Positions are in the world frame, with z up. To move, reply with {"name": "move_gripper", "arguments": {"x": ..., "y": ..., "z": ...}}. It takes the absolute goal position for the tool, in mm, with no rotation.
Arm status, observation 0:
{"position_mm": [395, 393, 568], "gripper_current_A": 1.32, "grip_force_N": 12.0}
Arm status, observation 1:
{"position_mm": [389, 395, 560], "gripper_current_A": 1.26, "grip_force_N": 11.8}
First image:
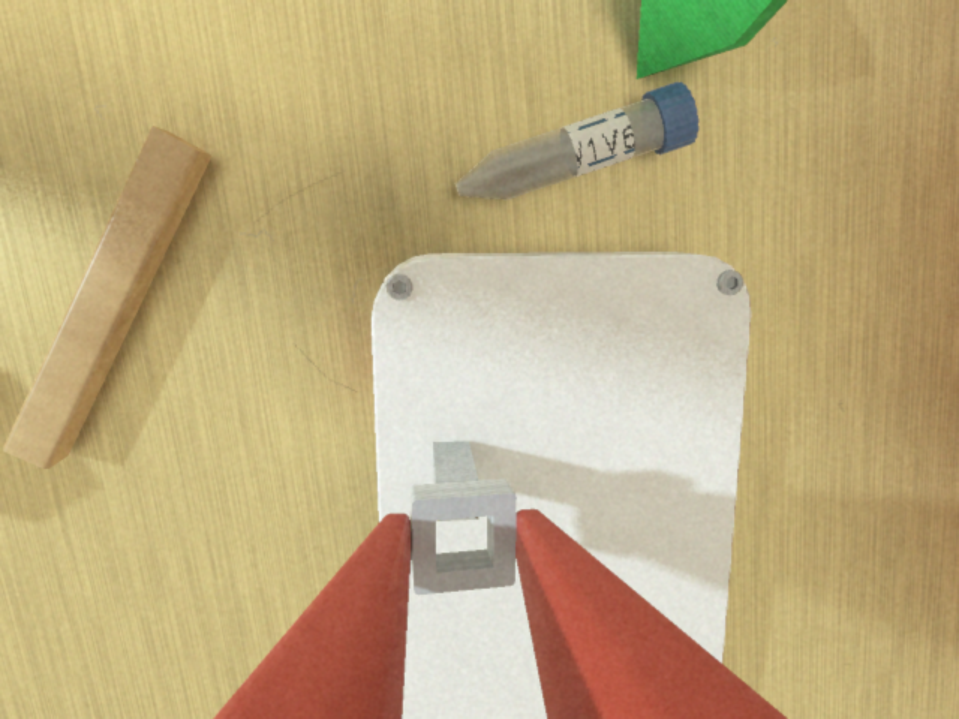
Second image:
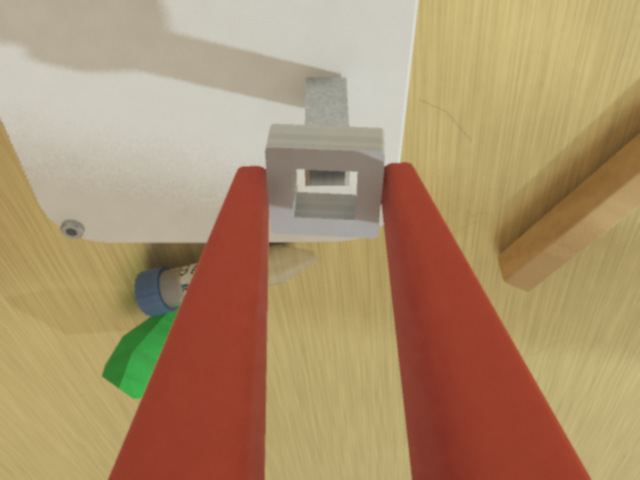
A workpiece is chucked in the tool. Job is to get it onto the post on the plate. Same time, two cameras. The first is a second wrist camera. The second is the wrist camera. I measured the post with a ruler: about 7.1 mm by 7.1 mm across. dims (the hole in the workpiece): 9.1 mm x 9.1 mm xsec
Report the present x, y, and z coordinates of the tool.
[389, 395, 560]
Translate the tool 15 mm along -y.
{"name": "move_gripper", "arguments": {"x": 389, "y": 380, "z": 560}}
